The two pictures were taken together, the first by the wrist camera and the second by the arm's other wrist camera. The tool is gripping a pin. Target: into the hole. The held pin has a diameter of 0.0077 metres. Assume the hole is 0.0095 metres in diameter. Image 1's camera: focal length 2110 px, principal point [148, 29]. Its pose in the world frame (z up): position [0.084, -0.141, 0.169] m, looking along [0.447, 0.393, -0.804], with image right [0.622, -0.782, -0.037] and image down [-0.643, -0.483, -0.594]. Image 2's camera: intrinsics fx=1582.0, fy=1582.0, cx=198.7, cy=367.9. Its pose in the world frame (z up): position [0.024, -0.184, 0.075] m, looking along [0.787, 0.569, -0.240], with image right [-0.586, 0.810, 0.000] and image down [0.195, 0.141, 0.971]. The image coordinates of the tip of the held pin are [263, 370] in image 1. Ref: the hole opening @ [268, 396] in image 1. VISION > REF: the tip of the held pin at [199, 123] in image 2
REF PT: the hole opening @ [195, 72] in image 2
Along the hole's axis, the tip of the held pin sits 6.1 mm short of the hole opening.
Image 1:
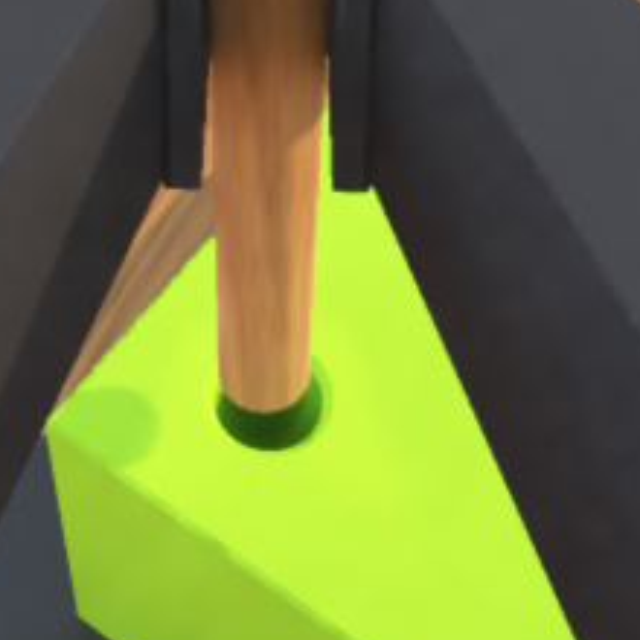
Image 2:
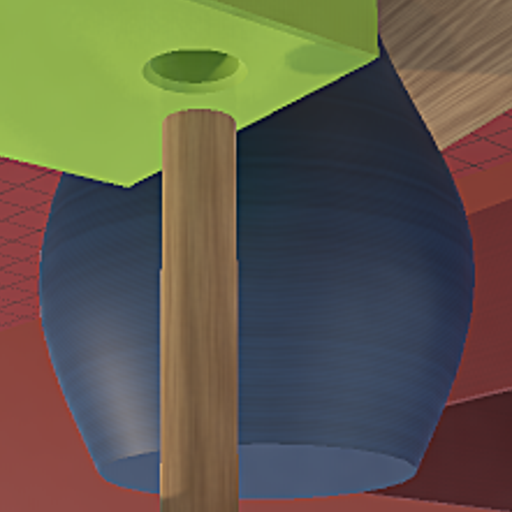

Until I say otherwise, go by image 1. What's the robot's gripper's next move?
Move the pin 1 mm further from the camera. Then push it straight in.
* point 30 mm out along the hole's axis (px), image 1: [272, 214]
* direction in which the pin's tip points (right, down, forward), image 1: [0.04, 0.59, 0.80]
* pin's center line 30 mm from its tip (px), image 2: [199, 401]
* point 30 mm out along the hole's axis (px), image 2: [194, 344]
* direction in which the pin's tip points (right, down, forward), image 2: [0.00, -0.97, 0.24]
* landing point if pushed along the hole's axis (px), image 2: [199, 69]
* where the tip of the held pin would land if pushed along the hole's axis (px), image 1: [263, 403]
